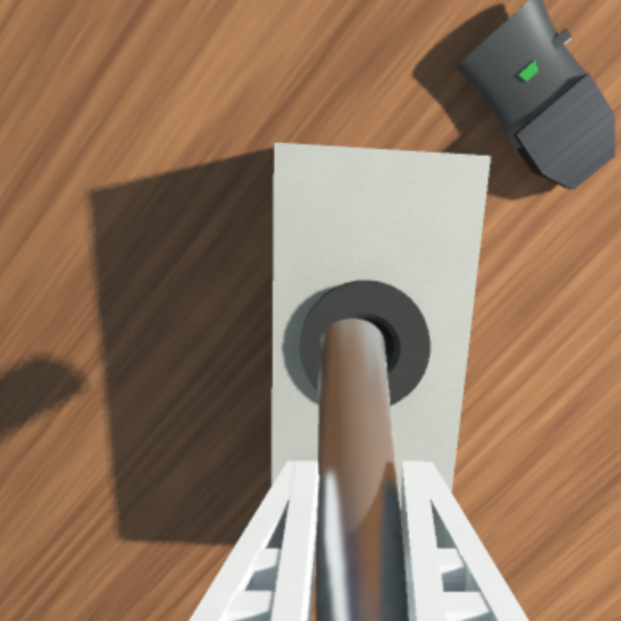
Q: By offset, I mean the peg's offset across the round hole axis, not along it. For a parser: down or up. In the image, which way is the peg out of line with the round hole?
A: up

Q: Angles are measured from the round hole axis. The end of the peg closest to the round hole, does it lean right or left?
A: It leans left.

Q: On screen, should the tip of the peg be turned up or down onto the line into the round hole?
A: down

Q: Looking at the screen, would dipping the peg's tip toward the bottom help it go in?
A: Yes

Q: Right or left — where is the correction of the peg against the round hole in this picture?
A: Right

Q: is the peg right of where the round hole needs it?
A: no
